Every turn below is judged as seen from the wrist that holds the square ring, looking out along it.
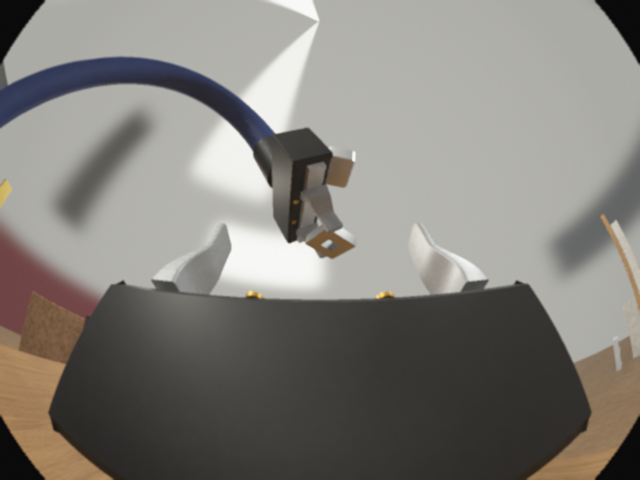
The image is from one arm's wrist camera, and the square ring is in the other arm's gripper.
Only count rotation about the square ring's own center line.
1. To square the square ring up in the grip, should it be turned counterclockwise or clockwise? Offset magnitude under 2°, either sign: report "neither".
clockwise
